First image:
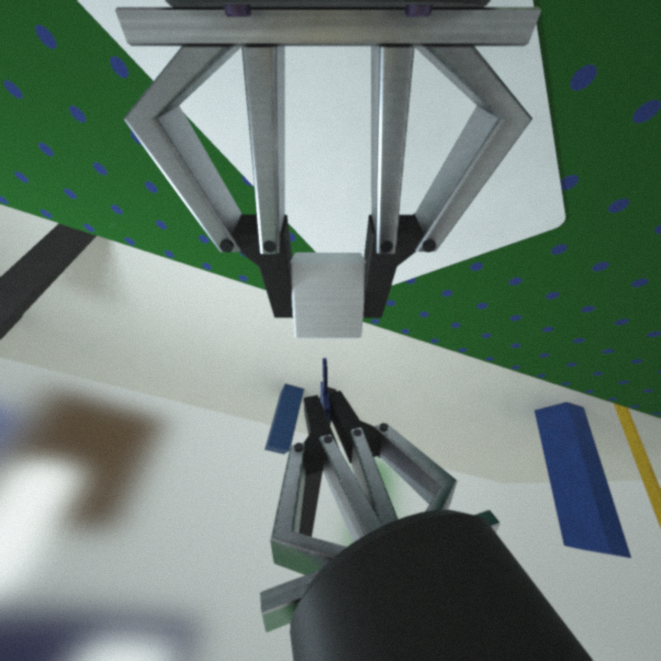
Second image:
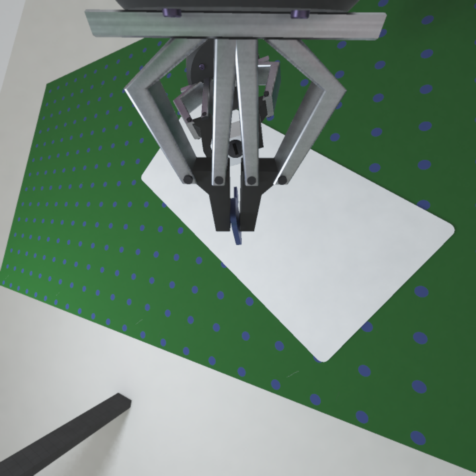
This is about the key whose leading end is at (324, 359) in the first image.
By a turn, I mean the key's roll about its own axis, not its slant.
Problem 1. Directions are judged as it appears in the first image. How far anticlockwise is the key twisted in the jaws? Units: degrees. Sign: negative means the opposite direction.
-10

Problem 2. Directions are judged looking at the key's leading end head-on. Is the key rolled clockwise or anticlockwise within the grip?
clockwise

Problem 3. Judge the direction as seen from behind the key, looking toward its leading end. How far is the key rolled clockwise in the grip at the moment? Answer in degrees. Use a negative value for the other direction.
-10
